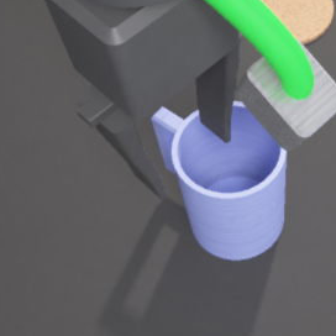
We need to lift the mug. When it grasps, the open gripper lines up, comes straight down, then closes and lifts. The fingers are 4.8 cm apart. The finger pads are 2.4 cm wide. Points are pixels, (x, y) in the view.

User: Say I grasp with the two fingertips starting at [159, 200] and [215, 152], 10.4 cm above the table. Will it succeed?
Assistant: No
